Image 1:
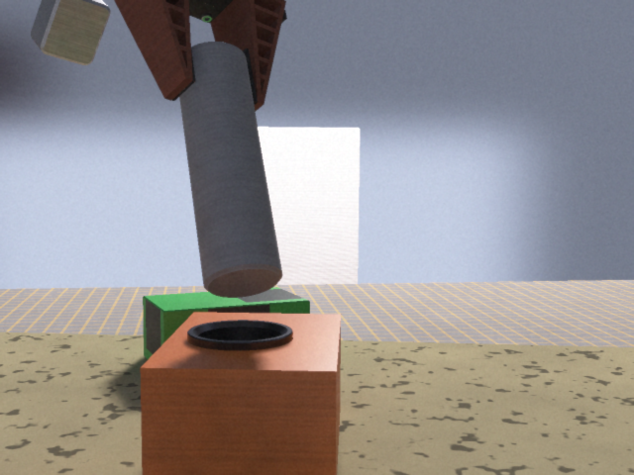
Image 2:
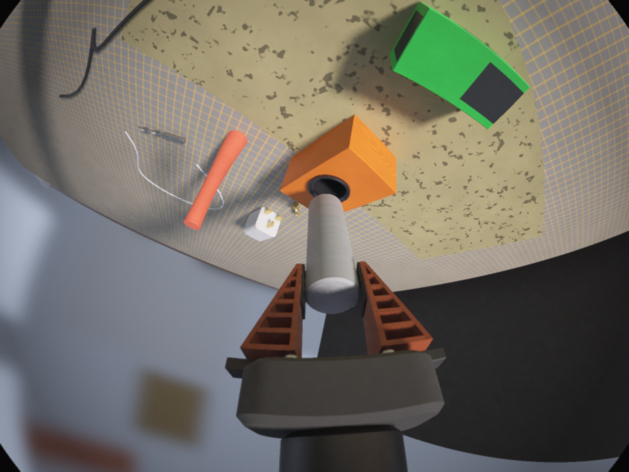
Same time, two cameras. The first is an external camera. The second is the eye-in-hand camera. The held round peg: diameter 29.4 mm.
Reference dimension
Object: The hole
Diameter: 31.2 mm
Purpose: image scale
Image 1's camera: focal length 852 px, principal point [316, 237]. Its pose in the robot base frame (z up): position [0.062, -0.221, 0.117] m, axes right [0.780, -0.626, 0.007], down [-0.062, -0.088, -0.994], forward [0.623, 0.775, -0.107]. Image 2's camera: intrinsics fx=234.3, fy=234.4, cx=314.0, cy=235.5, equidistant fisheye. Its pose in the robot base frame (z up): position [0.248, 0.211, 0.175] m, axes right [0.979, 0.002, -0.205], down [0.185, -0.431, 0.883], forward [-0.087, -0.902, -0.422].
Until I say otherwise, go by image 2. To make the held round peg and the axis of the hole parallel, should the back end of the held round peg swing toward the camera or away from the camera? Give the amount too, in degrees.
Away, 31°
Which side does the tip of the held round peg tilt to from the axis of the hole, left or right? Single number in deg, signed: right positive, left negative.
-8
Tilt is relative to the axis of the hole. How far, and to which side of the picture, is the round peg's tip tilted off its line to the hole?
8° to the left
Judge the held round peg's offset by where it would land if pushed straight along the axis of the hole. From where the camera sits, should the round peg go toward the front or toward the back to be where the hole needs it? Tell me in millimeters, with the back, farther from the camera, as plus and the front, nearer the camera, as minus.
-1.7 mm
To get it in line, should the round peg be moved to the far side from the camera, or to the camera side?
To the camera side, 1.7 mm.
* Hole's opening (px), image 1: [240, 330]
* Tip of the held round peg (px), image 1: [243, 283]
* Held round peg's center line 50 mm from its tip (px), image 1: [226, 166]
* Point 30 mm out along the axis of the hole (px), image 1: [240, 250]
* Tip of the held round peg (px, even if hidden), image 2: [325, 208]
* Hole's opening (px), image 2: [328, 191]
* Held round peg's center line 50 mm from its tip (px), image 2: [328, 242]
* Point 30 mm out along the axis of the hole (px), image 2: [322, 219]
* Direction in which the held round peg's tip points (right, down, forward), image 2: [0.00, -0.56, 0.83]
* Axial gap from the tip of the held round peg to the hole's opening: 17.7 mm
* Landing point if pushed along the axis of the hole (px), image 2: [328, 192]
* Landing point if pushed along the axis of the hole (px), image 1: [244, 330]
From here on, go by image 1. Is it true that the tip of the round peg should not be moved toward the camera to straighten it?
Yes
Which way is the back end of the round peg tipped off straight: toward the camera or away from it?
The back end is tipped away from the camera.
